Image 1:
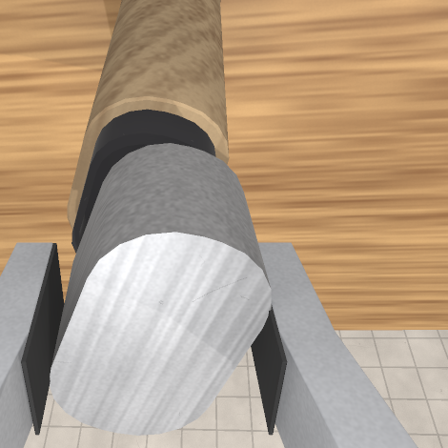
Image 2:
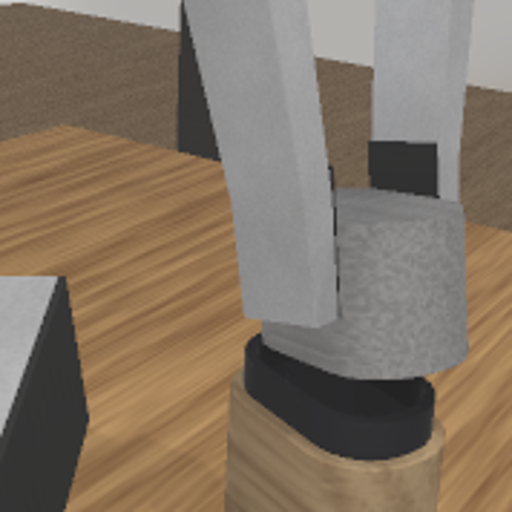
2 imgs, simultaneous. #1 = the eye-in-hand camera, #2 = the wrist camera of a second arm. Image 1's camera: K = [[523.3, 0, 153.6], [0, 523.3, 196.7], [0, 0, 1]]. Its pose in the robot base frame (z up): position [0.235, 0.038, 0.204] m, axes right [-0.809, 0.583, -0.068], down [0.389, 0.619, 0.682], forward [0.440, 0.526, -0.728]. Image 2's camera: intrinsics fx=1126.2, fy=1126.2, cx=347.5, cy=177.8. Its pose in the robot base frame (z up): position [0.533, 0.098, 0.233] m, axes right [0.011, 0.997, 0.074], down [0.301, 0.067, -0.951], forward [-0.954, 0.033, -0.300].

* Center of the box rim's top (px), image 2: (337, 369)
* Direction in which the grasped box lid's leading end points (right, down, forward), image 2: [0.05, 0.99, 0.14]
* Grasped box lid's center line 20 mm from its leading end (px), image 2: (357, 261)
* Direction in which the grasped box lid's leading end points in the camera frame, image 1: [0.00, -0.53, 0.85]
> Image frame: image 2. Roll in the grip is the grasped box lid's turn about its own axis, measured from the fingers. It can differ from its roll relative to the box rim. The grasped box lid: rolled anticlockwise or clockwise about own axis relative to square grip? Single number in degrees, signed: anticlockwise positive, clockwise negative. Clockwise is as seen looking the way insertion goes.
-21
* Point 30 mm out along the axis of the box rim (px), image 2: (347, 249)
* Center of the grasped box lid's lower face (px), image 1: (153, 243)
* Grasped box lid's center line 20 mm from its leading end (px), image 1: (153, 300)
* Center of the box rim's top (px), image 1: (139, 216)
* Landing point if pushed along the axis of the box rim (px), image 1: (155, 226)
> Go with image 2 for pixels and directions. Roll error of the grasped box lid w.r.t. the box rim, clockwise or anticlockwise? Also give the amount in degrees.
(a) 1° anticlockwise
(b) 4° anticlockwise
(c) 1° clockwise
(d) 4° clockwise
d
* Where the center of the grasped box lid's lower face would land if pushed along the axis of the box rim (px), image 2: (359, 368)
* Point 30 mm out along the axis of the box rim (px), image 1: (126, 318)
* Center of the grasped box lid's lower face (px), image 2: (361, 345)
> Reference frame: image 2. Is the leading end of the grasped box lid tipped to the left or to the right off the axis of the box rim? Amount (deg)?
7° right
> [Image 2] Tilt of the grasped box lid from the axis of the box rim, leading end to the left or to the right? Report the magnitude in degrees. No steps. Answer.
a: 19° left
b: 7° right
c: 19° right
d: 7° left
b
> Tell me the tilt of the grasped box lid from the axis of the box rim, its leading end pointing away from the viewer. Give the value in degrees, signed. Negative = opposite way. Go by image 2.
-9
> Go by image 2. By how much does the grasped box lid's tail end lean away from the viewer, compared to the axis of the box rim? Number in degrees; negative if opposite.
9
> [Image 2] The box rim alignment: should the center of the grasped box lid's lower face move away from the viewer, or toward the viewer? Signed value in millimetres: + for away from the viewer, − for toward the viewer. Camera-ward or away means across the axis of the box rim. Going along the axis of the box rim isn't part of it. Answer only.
-1.5
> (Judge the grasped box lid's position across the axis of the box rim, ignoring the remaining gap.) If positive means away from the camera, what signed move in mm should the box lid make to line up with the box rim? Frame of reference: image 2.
-1.5 mm
